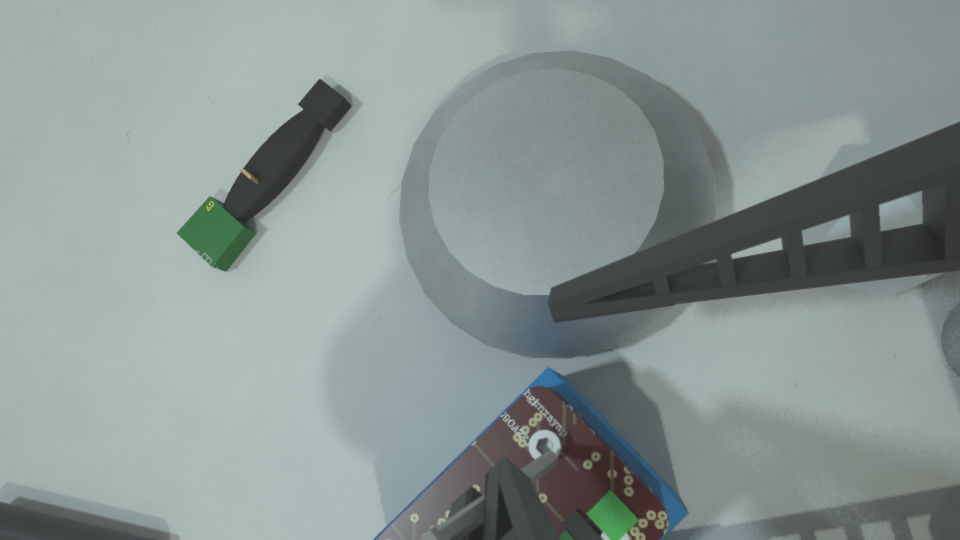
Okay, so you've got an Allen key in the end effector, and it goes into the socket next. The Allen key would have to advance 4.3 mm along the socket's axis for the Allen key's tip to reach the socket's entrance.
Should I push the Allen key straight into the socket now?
Not yet. Swing the Allen key's tail end 10° right and 8° up in the image, pivoting on its tip. Move the Allen key 2 mm left and 2 mm up in the image. Then guide it straight in.
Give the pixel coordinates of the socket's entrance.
(544, 446)
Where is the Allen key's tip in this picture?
(551, 458)
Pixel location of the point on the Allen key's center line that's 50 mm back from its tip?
(455, 528)
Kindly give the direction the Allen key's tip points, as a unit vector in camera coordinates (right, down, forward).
[0.37, 0.04, 0.93]
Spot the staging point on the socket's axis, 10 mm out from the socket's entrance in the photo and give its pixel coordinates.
(538, 448)
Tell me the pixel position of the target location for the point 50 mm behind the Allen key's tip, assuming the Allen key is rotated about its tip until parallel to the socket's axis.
(511, 478)
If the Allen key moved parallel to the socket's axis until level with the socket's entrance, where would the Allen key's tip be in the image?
(553, 457)
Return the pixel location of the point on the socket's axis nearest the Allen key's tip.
(542, 447)
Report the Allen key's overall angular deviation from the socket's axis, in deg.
13°
